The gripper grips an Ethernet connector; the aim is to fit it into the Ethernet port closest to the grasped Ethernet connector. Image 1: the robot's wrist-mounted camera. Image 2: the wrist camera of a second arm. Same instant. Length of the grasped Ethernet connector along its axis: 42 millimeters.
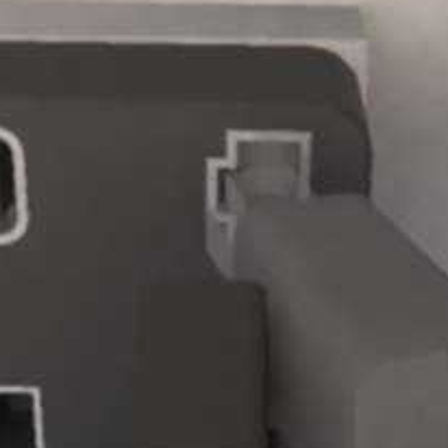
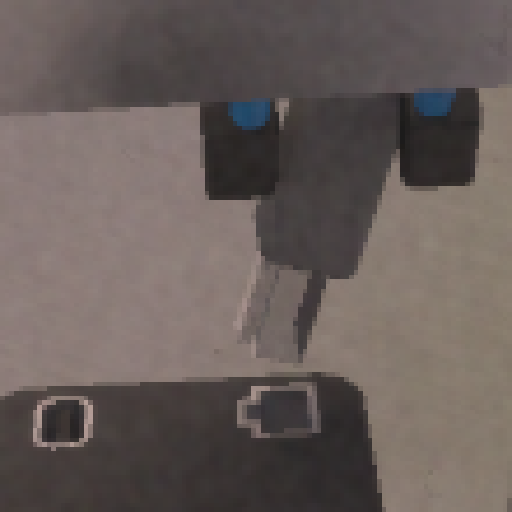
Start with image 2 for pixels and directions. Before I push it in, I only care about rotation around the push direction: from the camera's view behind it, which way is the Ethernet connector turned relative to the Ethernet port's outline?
Counterclockwise

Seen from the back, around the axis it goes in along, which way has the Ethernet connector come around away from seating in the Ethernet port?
Counterclockwise

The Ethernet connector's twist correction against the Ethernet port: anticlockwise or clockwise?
The twist correction is clockwise.

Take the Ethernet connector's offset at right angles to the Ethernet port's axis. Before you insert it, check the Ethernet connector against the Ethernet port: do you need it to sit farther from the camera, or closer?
Closer

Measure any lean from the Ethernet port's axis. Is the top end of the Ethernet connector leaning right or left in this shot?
Right.

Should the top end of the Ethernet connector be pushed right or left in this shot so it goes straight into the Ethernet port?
Left.

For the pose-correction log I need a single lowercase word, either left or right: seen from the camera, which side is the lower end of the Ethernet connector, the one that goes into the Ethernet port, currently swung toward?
left

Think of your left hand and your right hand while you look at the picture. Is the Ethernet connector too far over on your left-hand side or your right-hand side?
It's too far over on the left-hand side.

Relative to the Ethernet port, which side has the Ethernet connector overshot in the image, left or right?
Left
